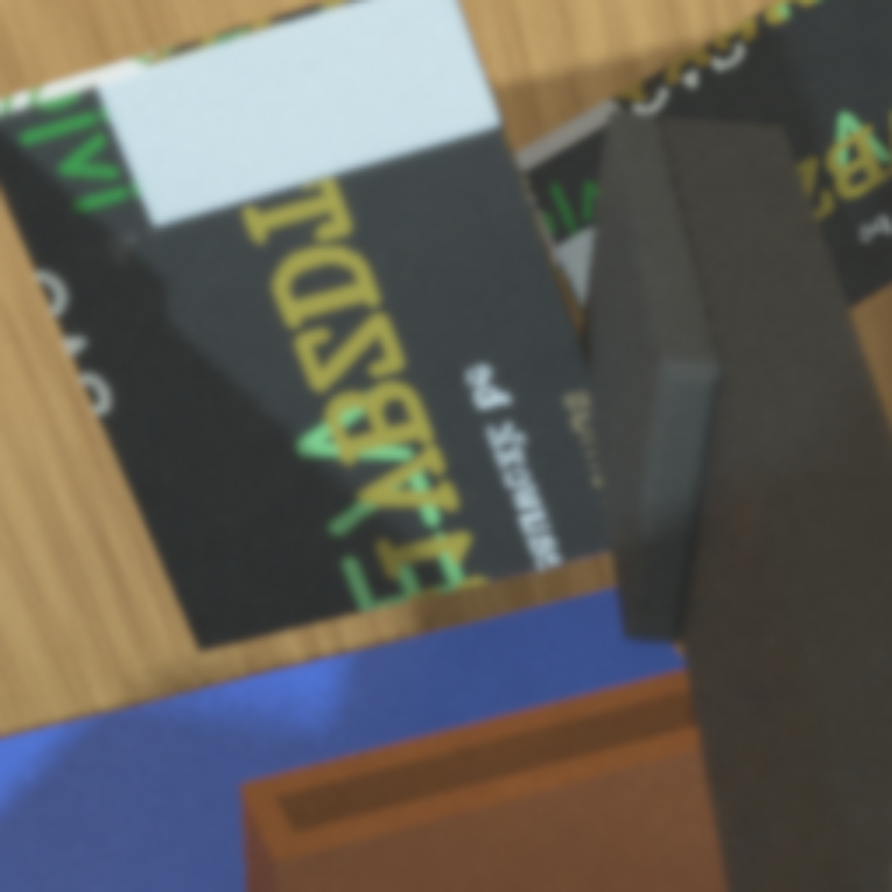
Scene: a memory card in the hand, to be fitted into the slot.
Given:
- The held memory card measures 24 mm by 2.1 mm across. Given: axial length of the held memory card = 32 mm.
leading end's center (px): (419, 588)
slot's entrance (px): (499, 758)
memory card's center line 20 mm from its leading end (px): (288, 258)
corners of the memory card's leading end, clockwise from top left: (202, 630), (646, 519), (650, 544), (199, 656)
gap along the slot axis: 13.0 mm
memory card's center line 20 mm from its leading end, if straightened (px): (411, 246)
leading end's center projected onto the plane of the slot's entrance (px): (424, 791)

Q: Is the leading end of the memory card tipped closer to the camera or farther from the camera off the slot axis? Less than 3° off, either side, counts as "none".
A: none

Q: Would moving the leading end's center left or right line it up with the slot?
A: right

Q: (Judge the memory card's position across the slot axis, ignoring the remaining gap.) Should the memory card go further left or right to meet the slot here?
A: right

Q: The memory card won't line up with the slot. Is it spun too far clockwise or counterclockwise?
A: It's spun 21.7° too far clockwise.

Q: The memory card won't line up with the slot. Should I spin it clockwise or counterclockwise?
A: Spin it 21.7° counterclockwise.

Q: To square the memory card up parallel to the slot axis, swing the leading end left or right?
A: left

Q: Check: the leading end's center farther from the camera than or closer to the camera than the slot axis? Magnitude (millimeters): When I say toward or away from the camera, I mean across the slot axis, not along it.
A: 2.7 mm closer
